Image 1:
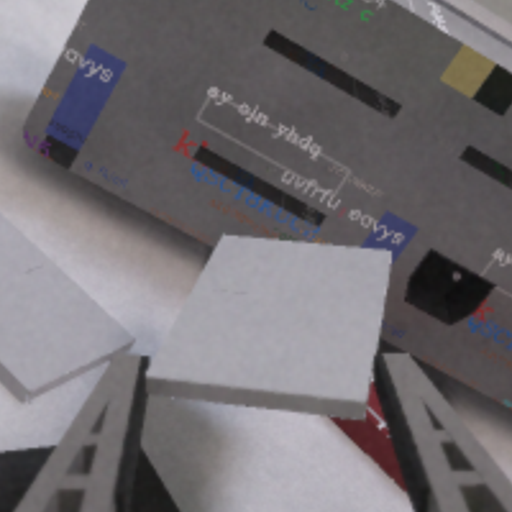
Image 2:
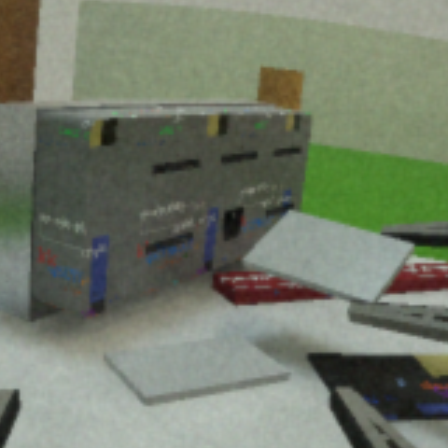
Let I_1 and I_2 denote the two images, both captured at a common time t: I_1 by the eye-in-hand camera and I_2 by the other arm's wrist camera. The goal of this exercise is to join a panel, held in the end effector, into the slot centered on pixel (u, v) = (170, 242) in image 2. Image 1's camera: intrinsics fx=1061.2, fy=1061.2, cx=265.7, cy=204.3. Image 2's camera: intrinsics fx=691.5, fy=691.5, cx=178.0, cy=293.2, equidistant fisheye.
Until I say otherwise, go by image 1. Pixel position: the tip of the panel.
(306,250)
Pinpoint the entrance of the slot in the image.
(260,187)
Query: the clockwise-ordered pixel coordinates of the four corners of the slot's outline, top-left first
(200,144), (326,215), (318,228), (192,158)
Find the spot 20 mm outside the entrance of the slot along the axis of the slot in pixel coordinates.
(254,225)
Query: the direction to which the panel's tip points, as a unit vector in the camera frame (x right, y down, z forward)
[0.18, -0.36, 0.92]
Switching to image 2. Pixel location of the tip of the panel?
(267,237)
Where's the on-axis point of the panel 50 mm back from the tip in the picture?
(379,271)
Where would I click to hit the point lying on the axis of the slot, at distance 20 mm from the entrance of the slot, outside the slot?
(210,253)
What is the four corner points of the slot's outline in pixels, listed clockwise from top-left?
(145,245), (193,231), (192,240), (145,255)
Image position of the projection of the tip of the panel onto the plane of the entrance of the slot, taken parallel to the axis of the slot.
(182,215)
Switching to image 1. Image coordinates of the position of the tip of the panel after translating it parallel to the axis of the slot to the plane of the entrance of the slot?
(311,168)
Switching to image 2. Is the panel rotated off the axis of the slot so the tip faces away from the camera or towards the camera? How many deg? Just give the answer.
away, 8°
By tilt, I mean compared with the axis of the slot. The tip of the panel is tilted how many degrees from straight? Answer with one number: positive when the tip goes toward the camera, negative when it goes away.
-8°
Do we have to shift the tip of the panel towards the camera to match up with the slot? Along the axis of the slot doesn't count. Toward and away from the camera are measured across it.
yes
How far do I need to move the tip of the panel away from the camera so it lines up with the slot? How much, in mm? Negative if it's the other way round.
-4.3
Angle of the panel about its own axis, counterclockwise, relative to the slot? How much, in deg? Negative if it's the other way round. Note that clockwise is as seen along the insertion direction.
29
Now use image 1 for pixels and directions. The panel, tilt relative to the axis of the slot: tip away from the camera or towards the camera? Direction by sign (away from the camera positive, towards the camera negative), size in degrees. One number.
4
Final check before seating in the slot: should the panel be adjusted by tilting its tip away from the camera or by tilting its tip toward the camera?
It should be adjusted by tilting its tip 4° toward the camera.
